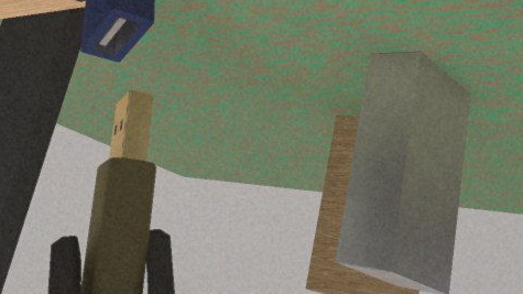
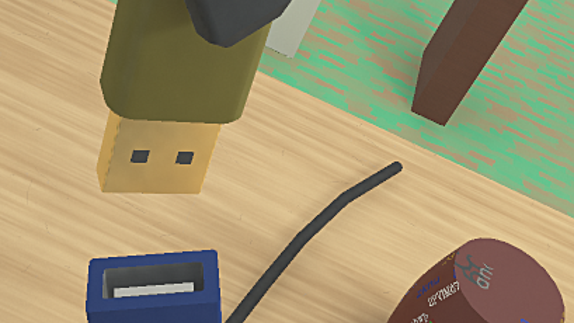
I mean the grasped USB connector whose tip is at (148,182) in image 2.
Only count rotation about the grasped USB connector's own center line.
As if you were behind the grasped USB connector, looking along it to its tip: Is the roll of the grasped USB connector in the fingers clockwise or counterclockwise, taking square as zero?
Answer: Clockwise
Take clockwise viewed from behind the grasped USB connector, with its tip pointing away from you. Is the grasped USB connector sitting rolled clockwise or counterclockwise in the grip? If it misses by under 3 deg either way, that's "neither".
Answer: Clockwise
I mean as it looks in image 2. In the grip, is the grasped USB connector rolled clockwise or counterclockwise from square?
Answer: Clockwise
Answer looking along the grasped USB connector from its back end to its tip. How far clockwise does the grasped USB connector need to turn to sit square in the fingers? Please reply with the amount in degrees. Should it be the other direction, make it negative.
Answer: -14
